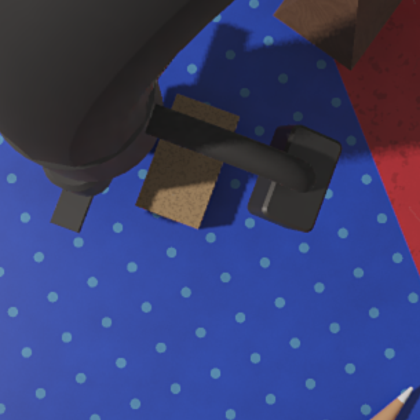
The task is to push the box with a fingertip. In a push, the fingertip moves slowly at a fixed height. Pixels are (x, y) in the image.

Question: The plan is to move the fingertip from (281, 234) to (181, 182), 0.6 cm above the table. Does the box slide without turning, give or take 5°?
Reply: No
